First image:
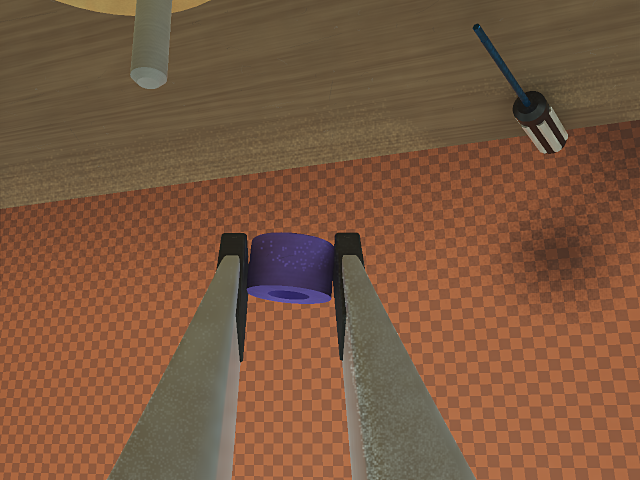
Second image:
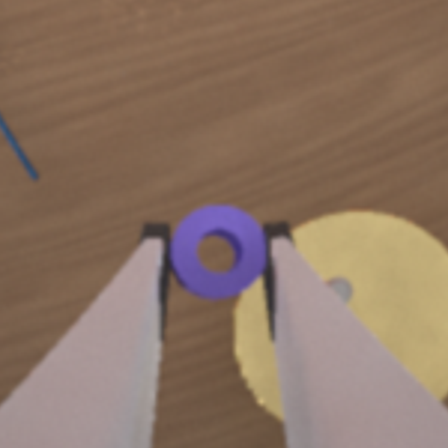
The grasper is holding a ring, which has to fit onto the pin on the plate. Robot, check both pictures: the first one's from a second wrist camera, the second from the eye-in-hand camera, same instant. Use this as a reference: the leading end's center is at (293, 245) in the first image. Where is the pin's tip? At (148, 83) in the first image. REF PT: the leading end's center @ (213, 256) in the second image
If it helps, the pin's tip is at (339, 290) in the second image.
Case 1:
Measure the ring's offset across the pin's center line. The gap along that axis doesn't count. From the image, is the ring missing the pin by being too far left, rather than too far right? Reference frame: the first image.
No

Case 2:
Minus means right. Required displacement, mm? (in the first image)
41.8 mm

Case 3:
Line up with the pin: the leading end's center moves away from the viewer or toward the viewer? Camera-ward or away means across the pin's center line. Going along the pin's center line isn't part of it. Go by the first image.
toward
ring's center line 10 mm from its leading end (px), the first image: (290, 279)
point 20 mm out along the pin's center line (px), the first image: (143, 147)
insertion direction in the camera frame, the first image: [-0.02, -0.96, 0.28]
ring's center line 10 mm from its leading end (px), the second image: (217, 252)
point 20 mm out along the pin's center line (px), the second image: (350, 286)
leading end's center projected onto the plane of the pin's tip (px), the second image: (212, 271)
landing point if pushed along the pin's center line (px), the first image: (292, 99)
